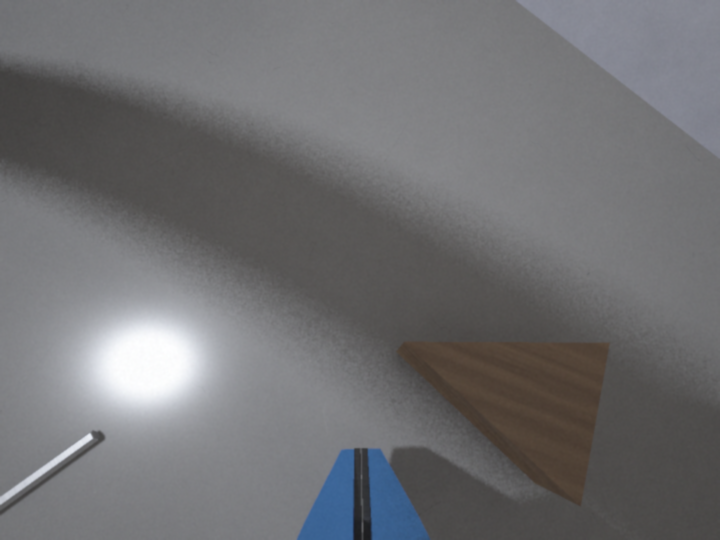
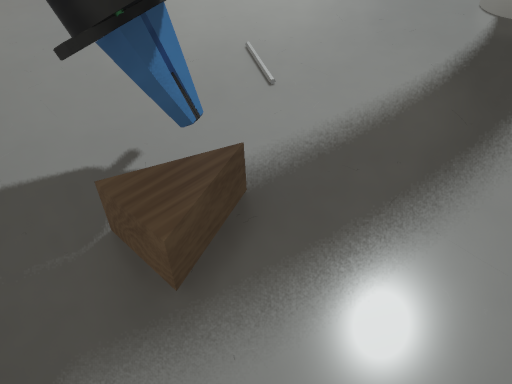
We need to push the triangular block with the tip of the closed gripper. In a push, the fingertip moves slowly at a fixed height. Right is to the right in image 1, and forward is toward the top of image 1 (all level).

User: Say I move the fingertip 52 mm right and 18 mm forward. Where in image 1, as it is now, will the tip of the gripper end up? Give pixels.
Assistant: (502, 404)

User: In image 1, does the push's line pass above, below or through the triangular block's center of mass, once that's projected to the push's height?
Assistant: Through it

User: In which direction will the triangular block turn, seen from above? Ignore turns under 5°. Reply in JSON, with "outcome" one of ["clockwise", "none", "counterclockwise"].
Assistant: {"outcome": "none"}

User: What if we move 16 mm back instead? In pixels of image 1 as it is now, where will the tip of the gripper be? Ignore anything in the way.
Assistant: (361, 512)

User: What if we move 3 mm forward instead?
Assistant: (361, 451)
